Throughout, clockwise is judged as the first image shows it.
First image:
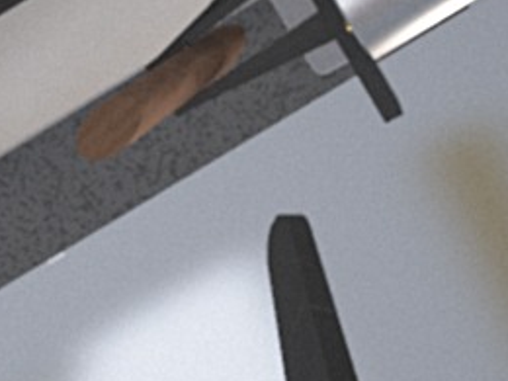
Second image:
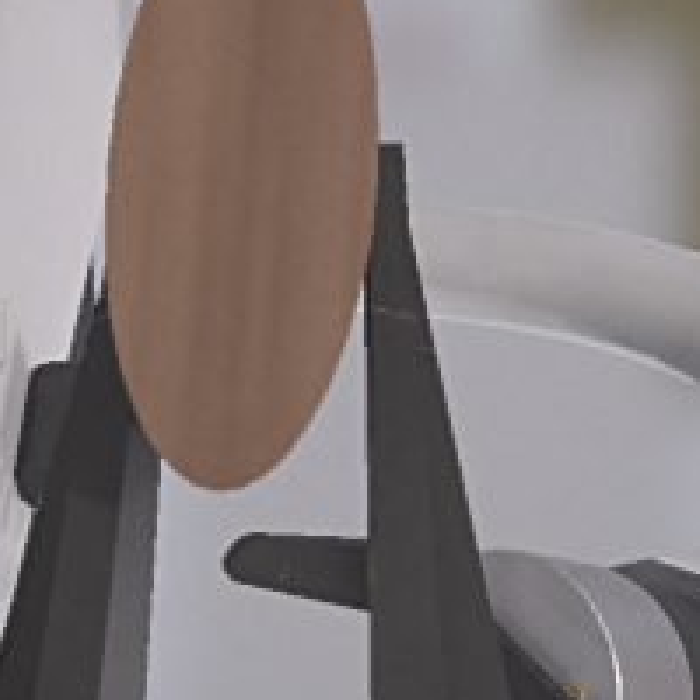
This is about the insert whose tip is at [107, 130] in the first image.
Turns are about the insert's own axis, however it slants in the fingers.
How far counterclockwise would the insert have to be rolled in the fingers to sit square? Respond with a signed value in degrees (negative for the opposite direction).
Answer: -4.1
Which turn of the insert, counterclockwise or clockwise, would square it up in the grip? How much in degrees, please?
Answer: Clockwise, 4.1 degrees
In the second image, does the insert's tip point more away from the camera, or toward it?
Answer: Away
